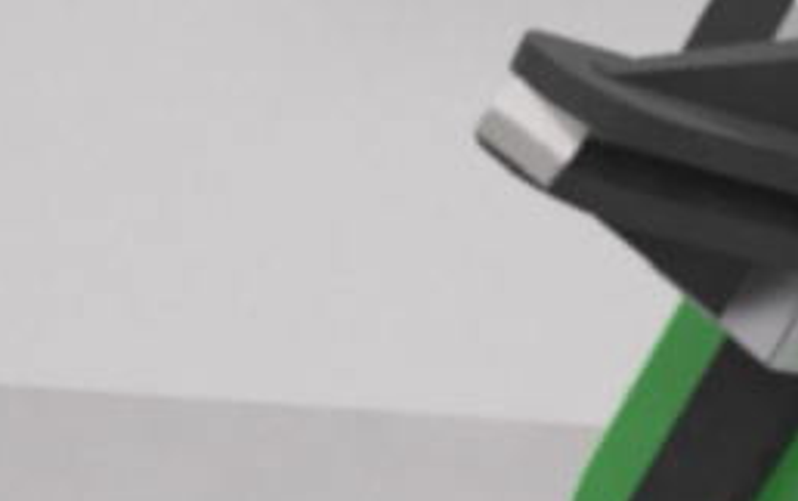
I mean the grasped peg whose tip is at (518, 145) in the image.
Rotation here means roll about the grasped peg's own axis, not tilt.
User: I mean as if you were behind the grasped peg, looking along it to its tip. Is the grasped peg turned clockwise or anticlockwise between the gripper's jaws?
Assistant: Anticlockwise

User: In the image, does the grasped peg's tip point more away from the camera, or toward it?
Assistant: Toward

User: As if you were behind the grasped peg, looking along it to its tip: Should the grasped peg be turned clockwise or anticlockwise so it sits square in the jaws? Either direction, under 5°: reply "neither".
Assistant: Clockwise

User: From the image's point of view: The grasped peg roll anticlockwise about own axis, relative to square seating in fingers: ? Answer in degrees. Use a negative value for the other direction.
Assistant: -10
